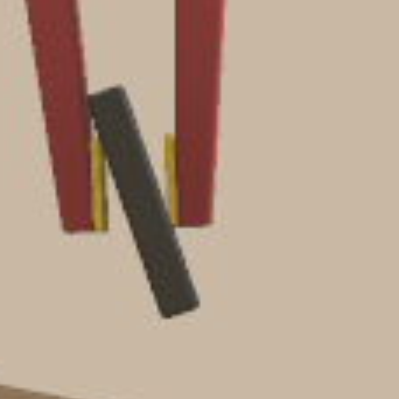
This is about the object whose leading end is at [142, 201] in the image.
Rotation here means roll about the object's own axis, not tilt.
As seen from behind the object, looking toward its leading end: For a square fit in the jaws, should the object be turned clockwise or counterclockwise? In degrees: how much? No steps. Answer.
counterclockwise, 16°
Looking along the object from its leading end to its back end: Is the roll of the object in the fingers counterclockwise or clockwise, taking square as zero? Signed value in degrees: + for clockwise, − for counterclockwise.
-16
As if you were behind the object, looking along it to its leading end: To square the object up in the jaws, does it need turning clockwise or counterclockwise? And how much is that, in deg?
counterclockwise, 16°
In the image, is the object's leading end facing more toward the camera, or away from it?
toward
